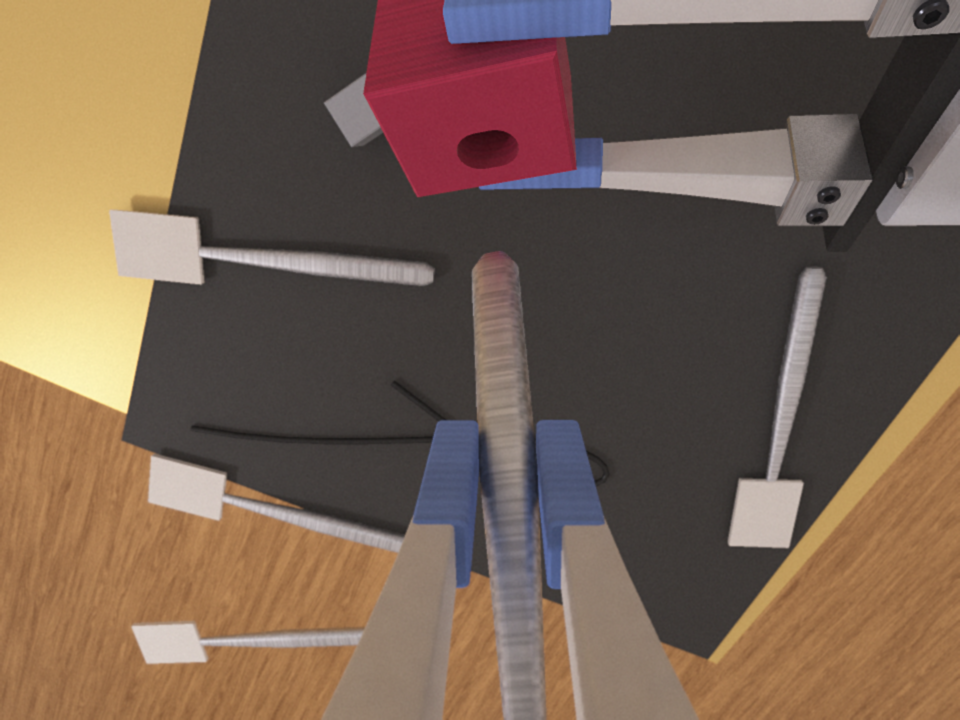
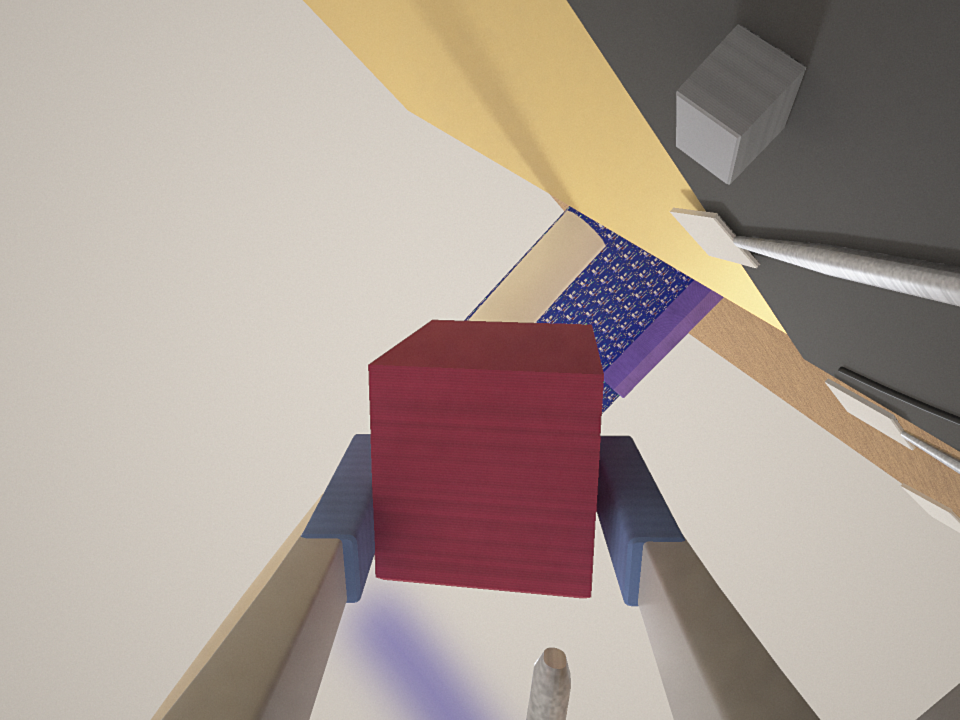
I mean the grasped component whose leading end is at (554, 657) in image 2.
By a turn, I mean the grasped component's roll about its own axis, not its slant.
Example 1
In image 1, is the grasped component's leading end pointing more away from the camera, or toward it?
away
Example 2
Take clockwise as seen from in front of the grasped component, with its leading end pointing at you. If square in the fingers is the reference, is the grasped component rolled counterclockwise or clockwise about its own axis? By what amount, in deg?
clockwise, 11 degrees
